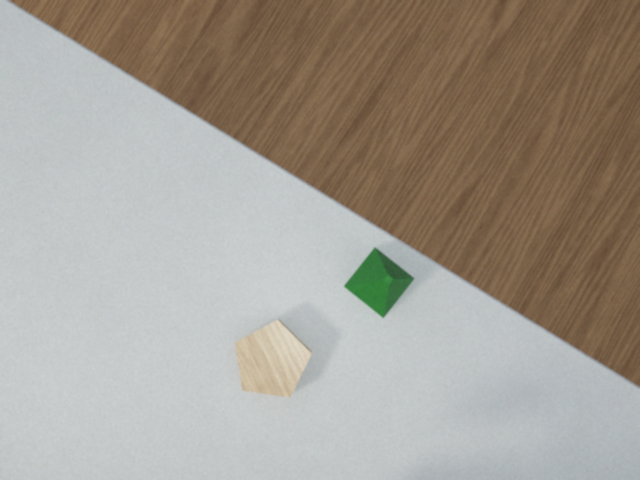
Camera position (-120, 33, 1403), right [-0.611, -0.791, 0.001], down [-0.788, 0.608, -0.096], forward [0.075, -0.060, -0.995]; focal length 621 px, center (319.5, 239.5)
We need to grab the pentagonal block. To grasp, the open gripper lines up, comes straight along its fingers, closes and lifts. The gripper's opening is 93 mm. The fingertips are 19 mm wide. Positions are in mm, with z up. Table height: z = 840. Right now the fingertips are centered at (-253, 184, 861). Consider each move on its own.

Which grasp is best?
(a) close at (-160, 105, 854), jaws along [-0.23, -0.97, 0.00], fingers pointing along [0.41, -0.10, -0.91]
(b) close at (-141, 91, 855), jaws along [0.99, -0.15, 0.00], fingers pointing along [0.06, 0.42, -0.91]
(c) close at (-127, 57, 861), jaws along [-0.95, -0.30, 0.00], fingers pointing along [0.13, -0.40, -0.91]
(b)
